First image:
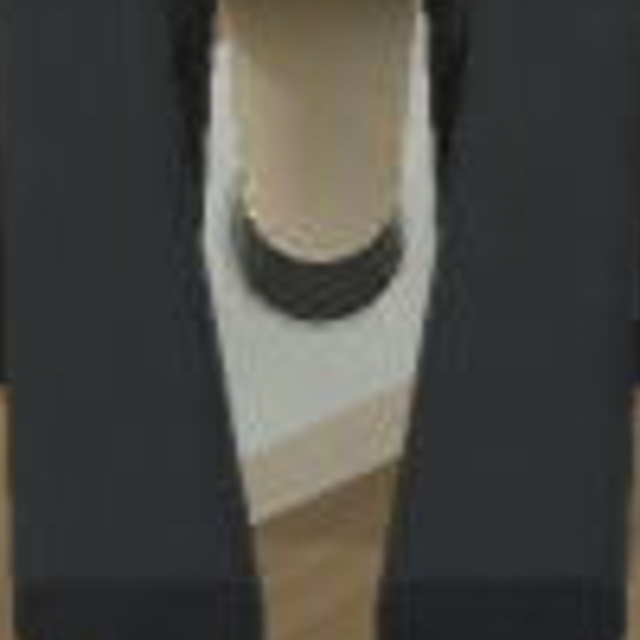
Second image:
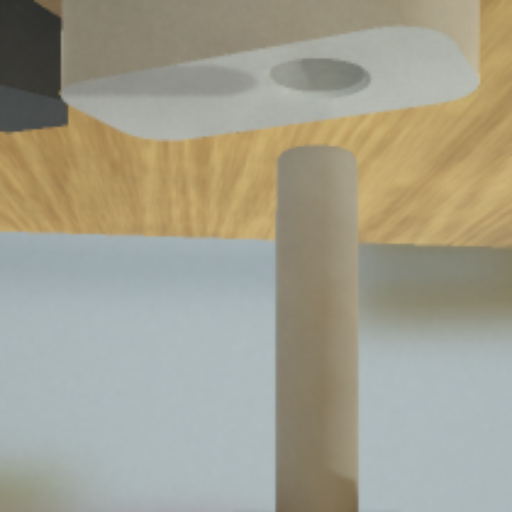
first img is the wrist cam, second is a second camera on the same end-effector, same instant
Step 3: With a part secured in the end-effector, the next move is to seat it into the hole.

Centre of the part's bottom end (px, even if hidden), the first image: [319, 181]
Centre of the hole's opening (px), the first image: [319, 226]
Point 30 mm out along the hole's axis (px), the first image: [319, 121]
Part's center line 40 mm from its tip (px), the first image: [319, 14]
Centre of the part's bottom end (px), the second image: [316, 156]
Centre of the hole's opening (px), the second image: [317, 79]
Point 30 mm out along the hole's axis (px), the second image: [317, 290]
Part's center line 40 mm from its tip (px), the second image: [316, 440]
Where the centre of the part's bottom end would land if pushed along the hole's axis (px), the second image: [317, 81]
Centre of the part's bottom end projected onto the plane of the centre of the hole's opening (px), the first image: [319, 216]
